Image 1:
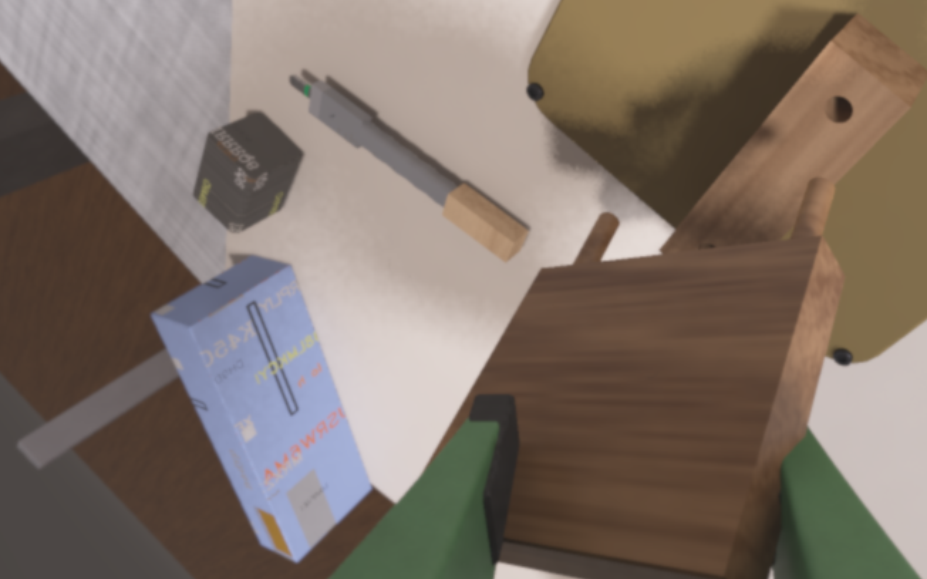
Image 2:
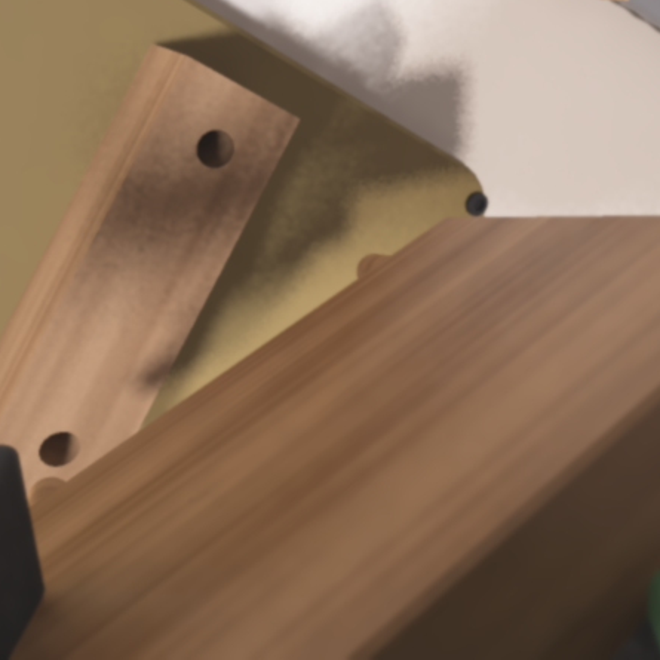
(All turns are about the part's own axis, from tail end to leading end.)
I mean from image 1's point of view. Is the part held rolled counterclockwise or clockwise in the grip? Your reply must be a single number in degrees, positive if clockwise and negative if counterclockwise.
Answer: -31

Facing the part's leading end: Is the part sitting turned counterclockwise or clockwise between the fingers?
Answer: Clockwise

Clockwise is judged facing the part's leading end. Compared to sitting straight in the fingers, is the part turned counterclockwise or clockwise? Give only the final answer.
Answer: Clockwise
